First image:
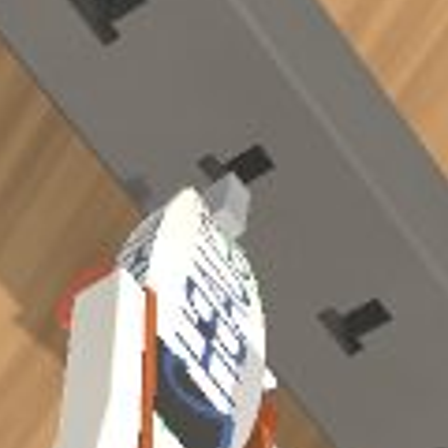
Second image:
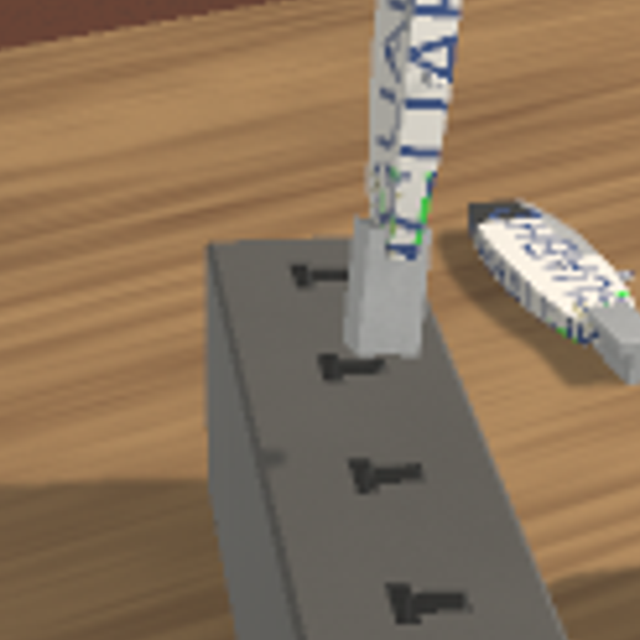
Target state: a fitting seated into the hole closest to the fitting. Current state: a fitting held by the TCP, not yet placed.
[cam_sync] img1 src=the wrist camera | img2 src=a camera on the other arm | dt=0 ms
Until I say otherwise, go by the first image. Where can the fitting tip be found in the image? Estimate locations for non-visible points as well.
[215, 200]
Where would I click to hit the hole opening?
[240, 171]
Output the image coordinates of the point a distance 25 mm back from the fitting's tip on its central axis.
[199, 275]
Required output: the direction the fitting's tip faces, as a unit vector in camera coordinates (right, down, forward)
[0.08, -0.17, 0.98]
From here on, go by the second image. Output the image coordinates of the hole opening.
[387, 474]
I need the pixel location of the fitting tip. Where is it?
[382, 351]
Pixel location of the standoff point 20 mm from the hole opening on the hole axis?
[393, 306]
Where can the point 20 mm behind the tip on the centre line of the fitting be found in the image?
[401, 166]
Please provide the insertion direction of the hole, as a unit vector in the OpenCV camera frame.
[-0.02, 0.87, 0.49]
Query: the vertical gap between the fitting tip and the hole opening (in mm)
12.6 mm
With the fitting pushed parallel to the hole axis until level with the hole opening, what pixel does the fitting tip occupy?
[379, 454]
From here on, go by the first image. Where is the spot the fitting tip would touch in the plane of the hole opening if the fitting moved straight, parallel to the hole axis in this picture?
[217, 144]
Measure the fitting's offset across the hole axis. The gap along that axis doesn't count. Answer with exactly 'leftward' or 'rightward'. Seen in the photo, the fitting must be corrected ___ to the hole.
rightward
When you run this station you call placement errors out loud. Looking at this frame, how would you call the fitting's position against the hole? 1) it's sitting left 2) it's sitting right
1
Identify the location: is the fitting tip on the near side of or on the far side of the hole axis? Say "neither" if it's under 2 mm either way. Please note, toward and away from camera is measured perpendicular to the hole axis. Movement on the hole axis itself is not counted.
near side
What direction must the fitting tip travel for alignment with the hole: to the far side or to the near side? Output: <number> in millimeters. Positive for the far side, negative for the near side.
3.6
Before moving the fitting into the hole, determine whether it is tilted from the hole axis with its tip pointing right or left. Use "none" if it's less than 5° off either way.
none
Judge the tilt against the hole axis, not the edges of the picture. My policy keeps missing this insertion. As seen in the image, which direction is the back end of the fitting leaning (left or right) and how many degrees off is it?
Left, 3 degrees
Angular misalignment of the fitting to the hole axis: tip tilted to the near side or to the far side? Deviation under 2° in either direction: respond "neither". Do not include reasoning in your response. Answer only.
far side
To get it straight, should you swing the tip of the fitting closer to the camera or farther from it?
closer
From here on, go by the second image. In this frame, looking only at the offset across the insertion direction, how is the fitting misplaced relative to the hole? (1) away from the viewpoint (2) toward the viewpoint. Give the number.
1
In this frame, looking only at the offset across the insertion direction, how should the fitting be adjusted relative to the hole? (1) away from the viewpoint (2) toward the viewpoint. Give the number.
2
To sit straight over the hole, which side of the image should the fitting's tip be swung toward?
Right
